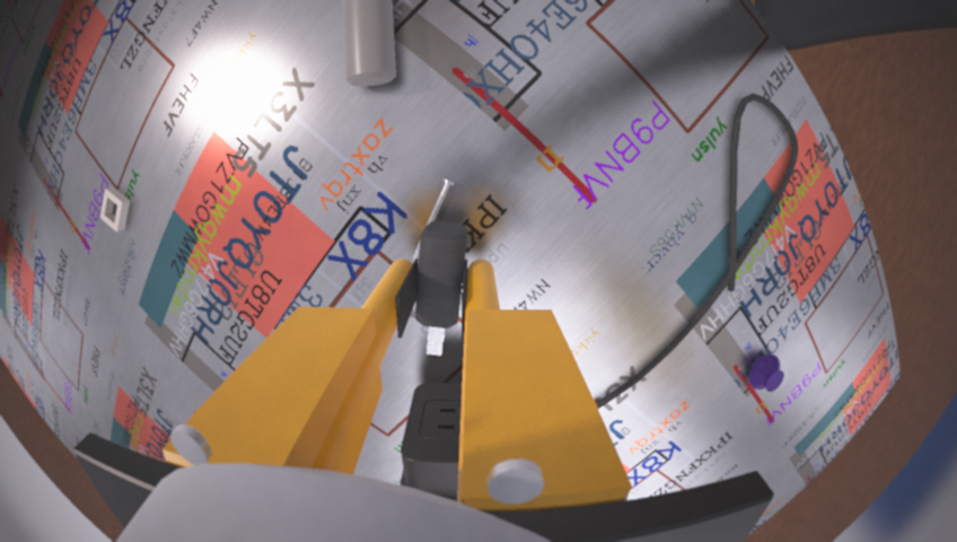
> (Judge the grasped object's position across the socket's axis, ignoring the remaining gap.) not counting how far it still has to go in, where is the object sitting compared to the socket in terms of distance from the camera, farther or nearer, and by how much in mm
farther, 5.1 mm

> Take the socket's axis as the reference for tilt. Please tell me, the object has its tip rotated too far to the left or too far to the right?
Too far to the left.

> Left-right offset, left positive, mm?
3.8 mm
